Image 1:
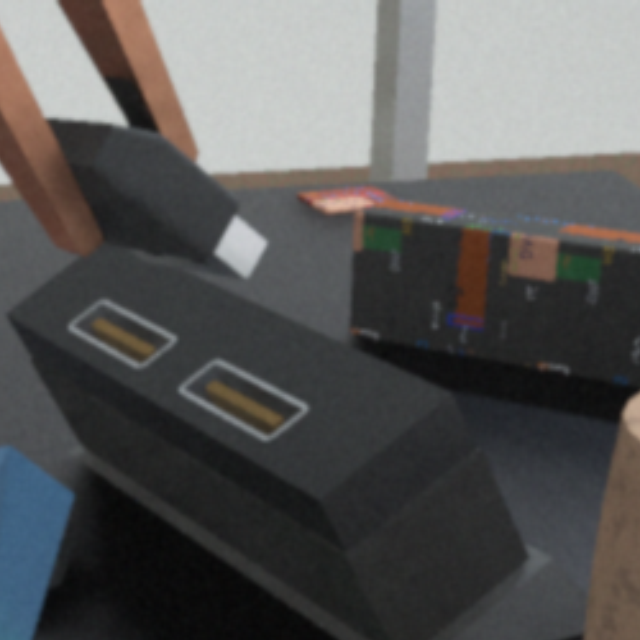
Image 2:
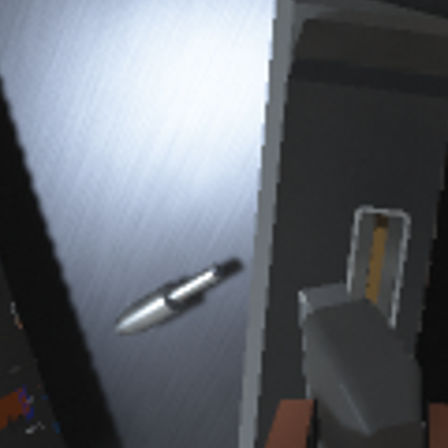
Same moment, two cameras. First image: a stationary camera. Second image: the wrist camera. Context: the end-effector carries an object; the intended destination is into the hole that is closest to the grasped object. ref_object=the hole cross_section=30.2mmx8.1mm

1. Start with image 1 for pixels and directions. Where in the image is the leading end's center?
(203, 252)

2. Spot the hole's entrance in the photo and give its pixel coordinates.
(241, 398)

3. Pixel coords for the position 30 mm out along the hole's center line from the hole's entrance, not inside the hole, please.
(170, 265)

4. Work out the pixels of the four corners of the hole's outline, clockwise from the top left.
(182, 388), (215, 362), (304, 409), (268, 437)

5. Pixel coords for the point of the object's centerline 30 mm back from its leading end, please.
(83, 155)

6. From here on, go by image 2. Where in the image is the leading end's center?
(326, 365)

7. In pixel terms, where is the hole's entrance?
(372, 288)

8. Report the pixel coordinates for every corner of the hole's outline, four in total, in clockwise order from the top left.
(360, 210), (405, 216), (384, 361), (342, 355)

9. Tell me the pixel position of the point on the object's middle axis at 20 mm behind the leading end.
(365, 432)

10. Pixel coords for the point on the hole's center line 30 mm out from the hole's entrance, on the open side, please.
(364, 375)

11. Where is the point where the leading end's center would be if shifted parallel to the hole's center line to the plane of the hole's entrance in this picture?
(337, 285)

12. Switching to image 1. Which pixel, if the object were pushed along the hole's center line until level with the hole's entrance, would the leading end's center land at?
(267, 376)

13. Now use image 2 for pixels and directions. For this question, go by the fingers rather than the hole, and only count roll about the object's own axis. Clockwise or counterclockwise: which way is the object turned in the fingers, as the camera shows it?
counterclockwise

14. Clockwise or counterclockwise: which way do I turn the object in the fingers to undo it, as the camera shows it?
clockwise

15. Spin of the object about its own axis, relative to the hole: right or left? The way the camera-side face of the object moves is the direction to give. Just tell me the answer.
left

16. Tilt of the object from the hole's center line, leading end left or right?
left

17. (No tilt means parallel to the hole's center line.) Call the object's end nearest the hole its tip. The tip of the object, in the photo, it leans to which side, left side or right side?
left

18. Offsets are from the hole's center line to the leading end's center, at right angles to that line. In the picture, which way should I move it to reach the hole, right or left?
right
